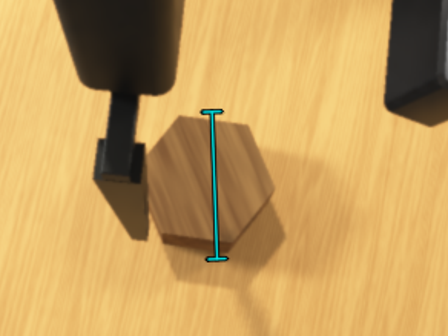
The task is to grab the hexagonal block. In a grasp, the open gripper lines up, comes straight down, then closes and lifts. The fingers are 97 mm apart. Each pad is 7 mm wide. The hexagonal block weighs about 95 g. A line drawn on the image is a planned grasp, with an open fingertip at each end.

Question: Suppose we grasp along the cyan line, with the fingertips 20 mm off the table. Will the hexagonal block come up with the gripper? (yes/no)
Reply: yes
